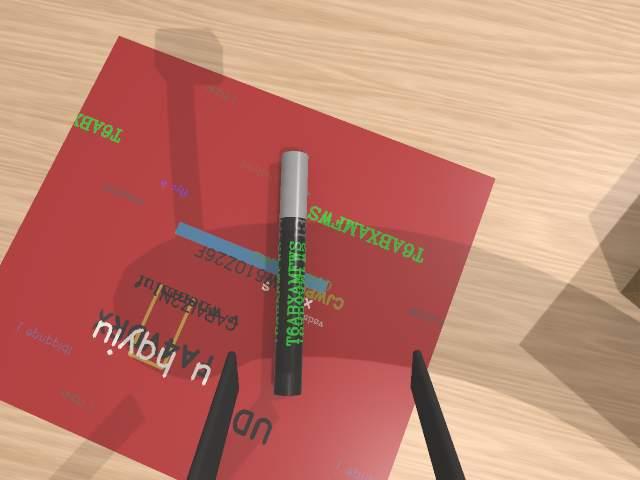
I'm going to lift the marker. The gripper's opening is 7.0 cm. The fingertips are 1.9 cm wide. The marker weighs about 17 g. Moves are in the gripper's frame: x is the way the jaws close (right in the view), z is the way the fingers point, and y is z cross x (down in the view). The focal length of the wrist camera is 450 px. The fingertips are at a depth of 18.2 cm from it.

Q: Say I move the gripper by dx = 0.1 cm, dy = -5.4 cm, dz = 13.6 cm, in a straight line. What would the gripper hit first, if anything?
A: The table
